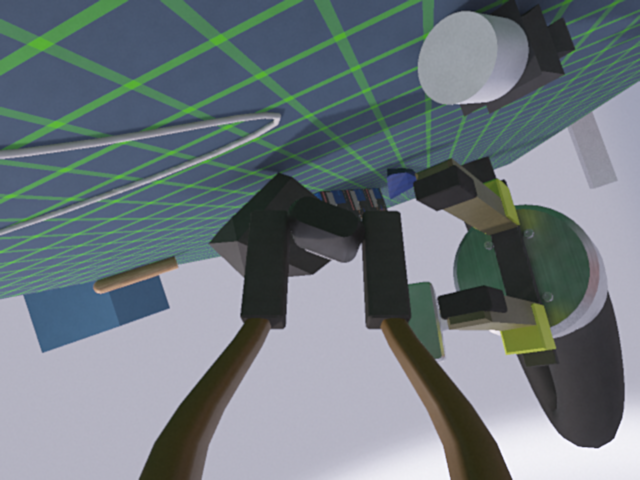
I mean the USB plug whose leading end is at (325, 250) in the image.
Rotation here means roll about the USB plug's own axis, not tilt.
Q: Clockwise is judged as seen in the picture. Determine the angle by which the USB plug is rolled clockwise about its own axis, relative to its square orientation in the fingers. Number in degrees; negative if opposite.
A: 21
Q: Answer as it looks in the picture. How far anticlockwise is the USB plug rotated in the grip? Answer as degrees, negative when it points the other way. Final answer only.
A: -21
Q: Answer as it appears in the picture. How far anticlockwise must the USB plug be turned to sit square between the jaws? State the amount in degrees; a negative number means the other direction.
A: 21
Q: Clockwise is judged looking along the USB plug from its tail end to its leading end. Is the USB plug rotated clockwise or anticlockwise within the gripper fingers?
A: clockwise
